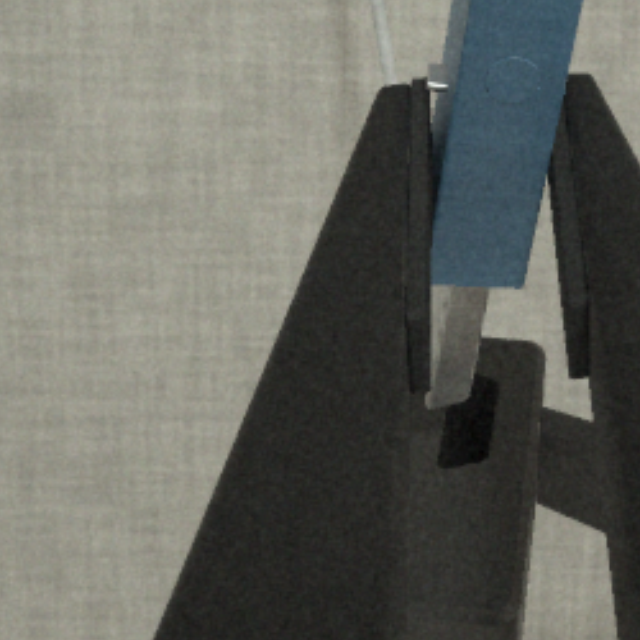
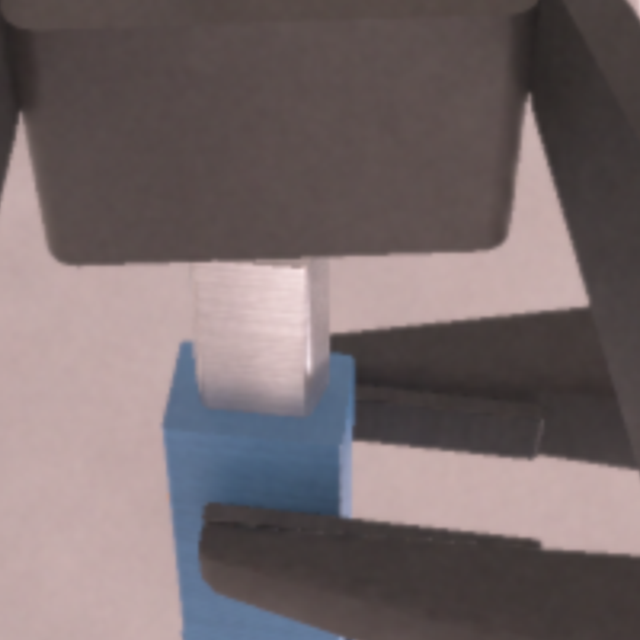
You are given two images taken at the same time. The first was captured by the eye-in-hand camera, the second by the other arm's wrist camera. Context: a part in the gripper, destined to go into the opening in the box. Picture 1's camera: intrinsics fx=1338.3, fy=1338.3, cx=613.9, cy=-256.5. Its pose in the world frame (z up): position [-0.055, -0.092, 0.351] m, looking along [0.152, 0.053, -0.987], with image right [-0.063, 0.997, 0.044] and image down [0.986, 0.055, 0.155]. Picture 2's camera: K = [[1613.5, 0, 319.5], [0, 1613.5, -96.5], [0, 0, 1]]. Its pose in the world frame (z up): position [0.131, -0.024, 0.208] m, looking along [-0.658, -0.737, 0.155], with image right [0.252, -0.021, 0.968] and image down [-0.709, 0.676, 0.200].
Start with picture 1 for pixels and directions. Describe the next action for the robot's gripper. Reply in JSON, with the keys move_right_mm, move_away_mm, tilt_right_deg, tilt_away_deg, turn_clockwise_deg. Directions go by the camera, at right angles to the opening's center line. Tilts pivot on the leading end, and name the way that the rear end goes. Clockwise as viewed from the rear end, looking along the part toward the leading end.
{"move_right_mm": 2.5, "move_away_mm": 2.6, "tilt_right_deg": -6, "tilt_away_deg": 1, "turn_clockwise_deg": 9}
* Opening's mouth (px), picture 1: (469, 415)
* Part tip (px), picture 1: (447, 362)
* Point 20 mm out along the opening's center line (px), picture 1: (475, 271)
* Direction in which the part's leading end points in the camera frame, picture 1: [-0.18, 0.90, 0.39]
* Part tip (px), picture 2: (253, 244)
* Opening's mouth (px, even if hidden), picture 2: (209, 183)
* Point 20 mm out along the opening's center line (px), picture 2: (220, 337)
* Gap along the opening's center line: 10.6 mm
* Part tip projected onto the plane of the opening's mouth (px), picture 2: (248, 158)
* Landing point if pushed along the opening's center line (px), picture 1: (444, 437)
